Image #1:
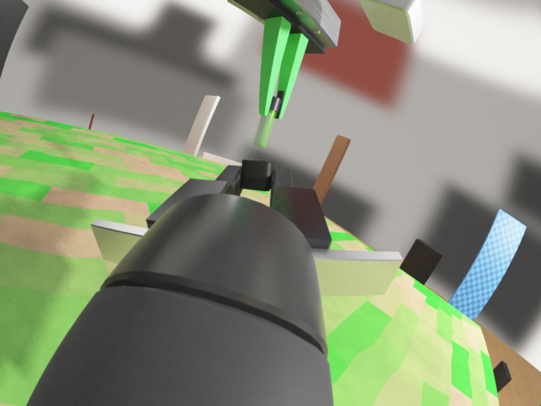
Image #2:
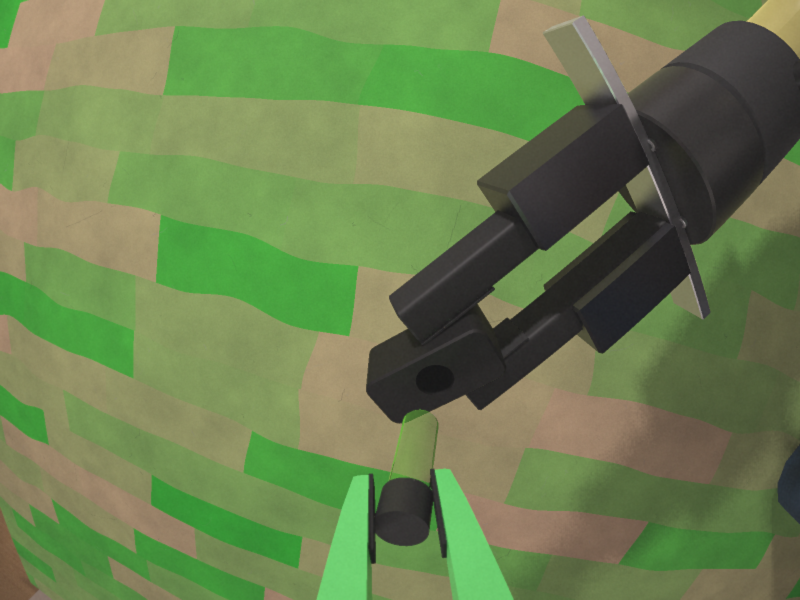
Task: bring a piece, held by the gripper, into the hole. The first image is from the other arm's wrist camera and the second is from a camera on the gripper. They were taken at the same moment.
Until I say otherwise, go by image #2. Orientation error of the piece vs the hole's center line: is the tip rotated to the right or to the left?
Right

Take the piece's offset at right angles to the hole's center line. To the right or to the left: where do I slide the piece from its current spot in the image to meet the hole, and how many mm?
To the right, 6 mm

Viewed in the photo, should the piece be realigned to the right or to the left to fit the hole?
Right

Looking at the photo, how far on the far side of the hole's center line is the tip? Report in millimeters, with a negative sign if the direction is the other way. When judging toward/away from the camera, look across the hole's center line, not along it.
8

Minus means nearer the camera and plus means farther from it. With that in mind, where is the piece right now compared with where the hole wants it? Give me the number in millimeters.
+8 mm

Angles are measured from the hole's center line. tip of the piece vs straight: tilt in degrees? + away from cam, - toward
+7°

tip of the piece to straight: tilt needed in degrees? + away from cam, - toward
-7°

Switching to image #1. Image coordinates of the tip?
(259, 146)

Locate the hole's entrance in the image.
(261, 160)

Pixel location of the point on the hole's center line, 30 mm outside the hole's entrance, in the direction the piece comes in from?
(265, 123)

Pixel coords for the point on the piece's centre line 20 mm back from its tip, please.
(265, 123)

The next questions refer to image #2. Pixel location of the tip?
(420, 422)

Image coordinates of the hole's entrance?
(435, 380)

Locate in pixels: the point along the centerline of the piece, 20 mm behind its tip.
(413, 465)

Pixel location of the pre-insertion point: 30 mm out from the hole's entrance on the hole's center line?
(442, 448)

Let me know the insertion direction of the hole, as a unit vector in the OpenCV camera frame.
[0.00, -0.47, 0.88]

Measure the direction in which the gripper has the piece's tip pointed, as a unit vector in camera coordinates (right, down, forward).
[0.15, -0.37, 0.92]

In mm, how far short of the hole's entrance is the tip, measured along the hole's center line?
11 mm

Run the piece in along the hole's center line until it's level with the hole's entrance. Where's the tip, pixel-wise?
(419, 399)

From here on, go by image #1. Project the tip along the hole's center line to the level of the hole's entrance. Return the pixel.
(257, 159)
